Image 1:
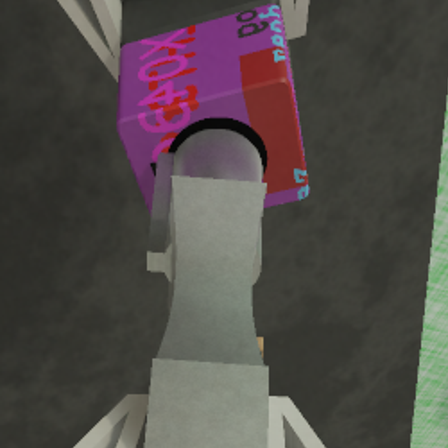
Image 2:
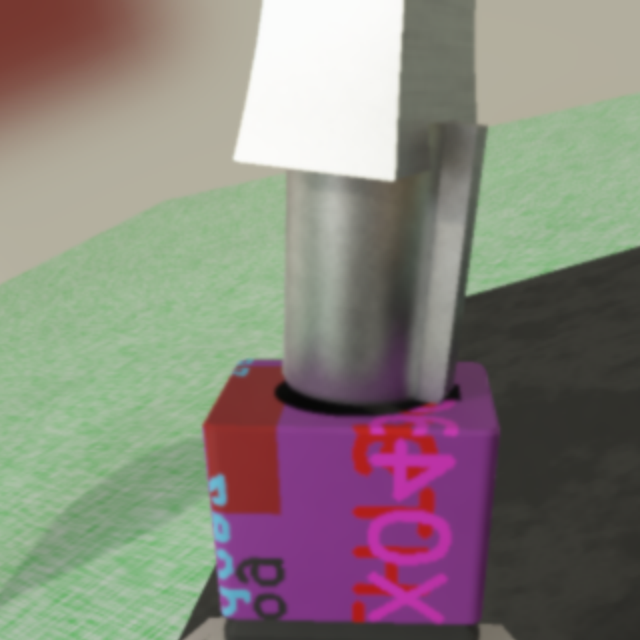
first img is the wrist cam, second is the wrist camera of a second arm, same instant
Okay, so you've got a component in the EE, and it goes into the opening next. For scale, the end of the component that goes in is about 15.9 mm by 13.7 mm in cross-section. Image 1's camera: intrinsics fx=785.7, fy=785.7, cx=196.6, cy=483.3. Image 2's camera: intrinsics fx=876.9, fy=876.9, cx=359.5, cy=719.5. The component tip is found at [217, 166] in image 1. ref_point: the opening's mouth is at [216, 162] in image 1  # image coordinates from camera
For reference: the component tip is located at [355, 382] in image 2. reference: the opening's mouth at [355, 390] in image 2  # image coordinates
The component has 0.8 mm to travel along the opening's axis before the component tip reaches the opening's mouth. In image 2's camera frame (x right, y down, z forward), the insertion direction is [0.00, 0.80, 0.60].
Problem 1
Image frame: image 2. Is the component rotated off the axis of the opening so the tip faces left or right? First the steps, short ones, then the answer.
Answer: Tip at [355, 382]
20 mm back along its center line: [372, 127]
If it were straight, that would be at [355, 126]
The difference has a component of 17.2 px right
At about 12.43 px/mm, that's 17.2 / 12.43 = 1.4 mm
Its rear end leans asin(1.4 / 20) = 4° that way, so its tip points left
Answer: left
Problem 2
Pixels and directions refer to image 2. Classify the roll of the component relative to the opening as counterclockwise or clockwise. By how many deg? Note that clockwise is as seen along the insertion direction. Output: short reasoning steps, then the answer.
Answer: Across its tip, its midline runs from [282, 368] to [431, 396]
Matched to the opening, that would run from [275, 375] to [435, 389]
So it's rolled about 18° clockwise
Answer: clockwise, 18 deg
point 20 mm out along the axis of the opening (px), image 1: [221, 256]
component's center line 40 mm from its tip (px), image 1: [206, 375]
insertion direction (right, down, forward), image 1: [-0.02, -0.86, 0.51]
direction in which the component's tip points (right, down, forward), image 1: [0.05, -0.87, 0.50]
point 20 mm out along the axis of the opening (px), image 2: [355, 137]
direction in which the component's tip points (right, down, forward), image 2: [-0.07, 0.79, 0.61]
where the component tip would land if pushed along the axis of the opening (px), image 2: [355, 390]
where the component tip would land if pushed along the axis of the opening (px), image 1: [217, 163]
